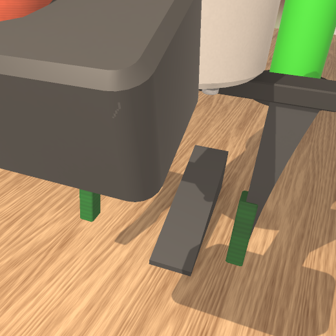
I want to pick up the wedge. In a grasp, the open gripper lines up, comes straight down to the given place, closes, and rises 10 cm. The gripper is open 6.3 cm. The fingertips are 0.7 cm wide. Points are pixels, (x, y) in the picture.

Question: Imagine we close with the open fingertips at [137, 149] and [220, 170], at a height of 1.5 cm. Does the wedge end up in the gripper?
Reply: No.
